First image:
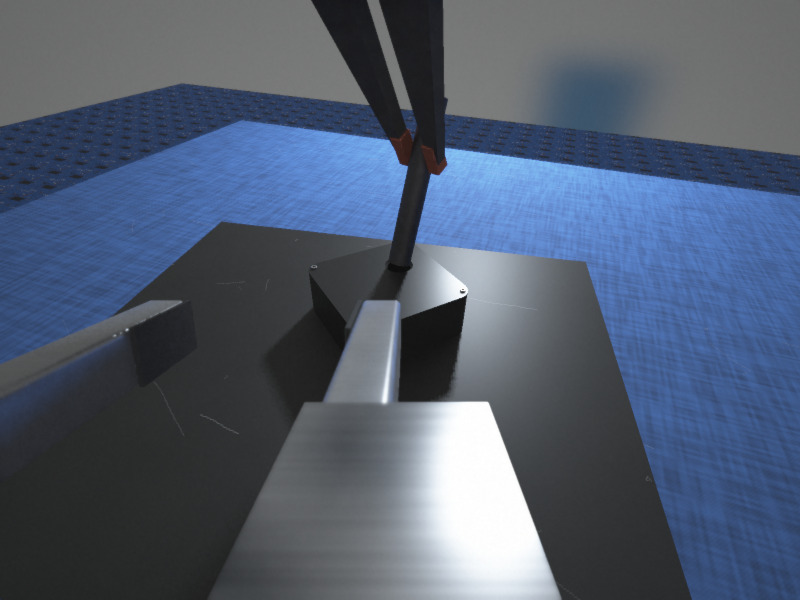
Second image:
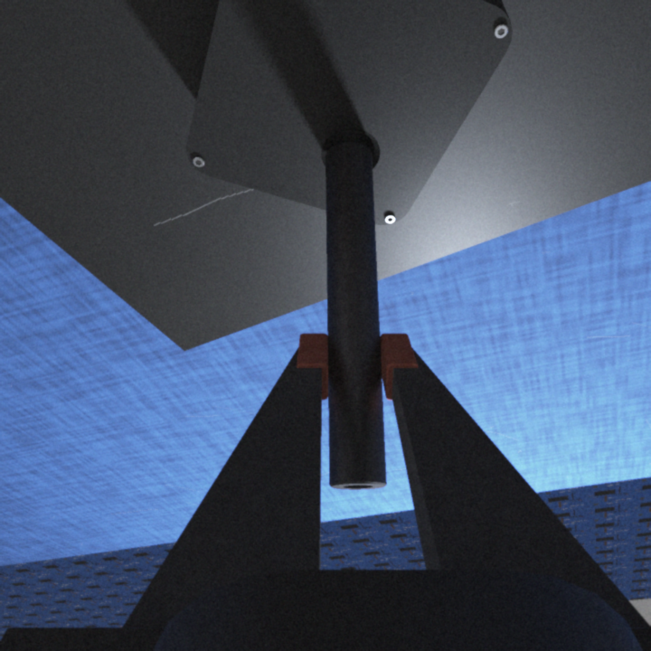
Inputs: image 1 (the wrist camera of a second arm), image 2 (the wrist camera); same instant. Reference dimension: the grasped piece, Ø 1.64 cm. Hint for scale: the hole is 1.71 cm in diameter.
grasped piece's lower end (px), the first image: x=399, y=262
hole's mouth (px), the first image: x=398, y=264
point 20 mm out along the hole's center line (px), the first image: x=399, y=241
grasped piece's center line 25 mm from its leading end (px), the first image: x=406, y=229
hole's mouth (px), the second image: x=350, y=154
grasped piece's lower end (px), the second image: x=348, y=156
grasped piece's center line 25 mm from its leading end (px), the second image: x=350, y=218
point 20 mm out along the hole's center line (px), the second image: x=352, y=189
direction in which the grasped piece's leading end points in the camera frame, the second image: [-0.01, -0.93, 0.36]
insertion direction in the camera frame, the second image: [0.00, -0.77, 0.64]
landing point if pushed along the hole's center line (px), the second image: x=348, y=152
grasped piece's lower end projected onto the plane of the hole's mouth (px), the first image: x=399, y=265
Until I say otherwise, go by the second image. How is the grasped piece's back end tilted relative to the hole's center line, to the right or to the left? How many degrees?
left, 1 degree
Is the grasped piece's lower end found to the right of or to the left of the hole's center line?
left
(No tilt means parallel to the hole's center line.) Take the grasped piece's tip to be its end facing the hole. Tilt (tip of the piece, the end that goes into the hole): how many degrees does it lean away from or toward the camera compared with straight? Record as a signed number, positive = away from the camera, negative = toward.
-18°
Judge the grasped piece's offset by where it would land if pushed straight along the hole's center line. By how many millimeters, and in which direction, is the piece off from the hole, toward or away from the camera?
0.8 mm toward the camera
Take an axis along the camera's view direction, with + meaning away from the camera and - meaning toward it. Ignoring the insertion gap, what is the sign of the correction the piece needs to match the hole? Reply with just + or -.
+
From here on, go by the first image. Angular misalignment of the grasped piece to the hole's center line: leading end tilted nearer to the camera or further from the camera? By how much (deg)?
nearer, 15 degrees
